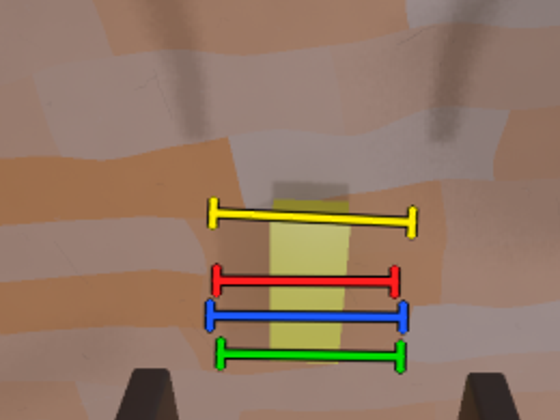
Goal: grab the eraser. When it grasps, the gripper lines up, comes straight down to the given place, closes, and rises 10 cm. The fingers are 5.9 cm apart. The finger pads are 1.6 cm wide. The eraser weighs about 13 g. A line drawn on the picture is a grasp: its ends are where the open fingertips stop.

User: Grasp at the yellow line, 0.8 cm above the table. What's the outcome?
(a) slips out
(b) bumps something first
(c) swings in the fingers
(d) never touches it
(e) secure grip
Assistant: e
